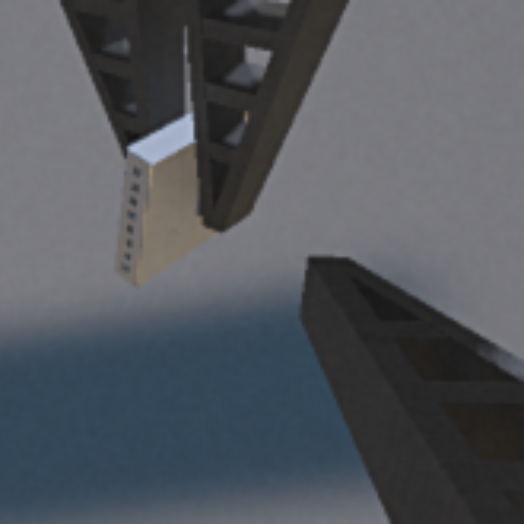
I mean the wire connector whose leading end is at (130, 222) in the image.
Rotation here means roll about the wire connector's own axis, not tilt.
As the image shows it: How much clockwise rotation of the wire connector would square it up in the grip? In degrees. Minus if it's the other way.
-13.5

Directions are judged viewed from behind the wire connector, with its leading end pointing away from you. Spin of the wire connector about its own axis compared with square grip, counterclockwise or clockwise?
Counterclockwise
